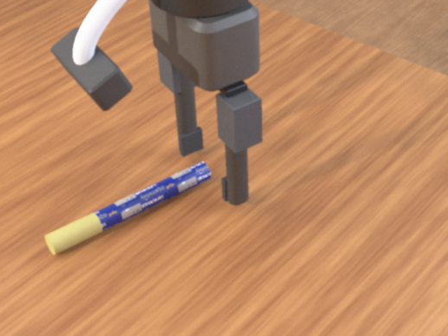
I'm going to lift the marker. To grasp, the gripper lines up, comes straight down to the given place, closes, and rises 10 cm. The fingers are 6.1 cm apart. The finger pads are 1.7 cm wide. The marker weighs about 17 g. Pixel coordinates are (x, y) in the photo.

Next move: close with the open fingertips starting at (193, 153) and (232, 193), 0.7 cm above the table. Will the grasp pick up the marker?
Yes
